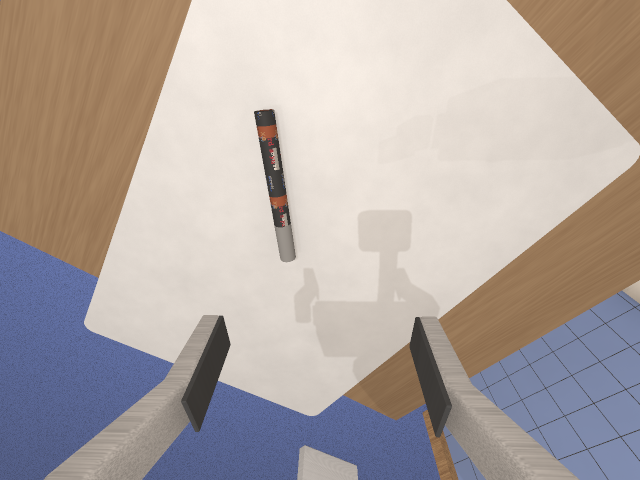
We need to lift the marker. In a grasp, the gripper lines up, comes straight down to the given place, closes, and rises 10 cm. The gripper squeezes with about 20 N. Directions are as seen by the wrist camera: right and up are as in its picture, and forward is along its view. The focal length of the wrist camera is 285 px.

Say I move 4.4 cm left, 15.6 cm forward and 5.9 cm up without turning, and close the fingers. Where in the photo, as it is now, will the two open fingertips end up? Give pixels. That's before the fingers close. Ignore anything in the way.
(233, 217) and (312, 217)

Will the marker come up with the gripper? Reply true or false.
true

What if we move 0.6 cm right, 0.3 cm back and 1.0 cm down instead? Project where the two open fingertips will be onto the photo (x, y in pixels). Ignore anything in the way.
(240, 356) and (429, 358)

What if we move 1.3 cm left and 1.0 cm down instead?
(196, 353) and (380, 355)
